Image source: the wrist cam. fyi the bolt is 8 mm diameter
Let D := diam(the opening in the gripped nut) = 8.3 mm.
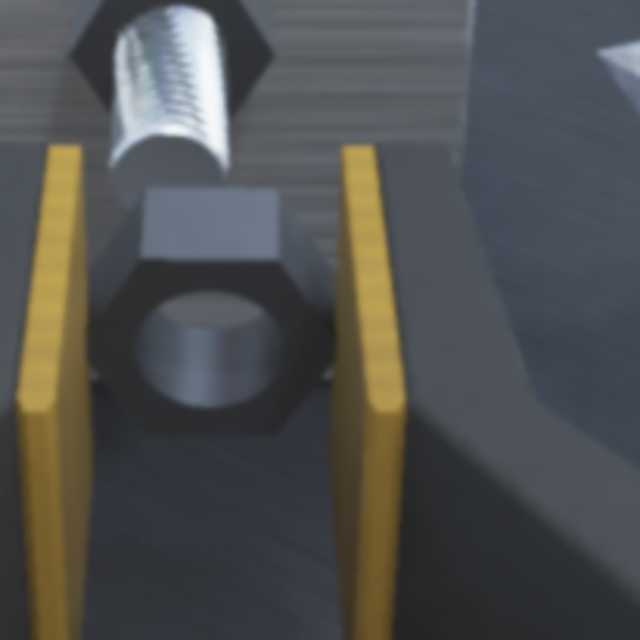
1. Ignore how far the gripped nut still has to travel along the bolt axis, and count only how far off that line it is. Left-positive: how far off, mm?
-2.8 mm
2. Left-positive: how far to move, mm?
2.8 mm
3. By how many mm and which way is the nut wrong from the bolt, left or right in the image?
2.8 mm right
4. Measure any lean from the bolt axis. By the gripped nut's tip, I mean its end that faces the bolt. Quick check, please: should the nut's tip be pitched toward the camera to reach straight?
No
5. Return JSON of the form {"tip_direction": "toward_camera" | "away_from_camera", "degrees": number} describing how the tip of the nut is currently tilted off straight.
{"tip_direction": "toward_camera", "degrees": 2}
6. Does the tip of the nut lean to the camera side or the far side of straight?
It leans to the camera side, by 2°.
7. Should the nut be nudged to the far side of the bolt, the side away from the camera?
Yes
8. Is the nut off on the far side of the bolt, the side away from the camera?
No
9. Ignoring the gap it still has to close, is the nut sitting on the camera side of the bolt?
Yes
